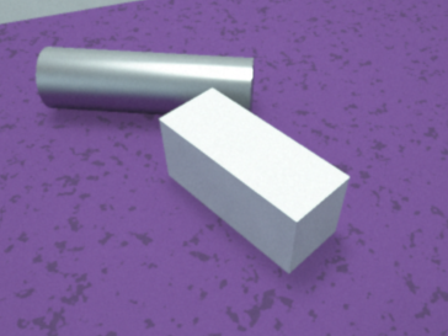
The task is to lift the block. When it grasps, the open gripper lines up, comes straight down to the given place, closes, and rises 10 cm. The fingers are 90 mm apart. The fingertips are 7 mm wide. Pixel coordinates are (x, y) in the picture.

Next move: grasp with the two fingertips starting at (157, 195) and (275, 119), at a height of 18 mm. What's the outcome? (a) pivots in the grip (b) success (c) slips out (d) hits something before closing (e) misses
b
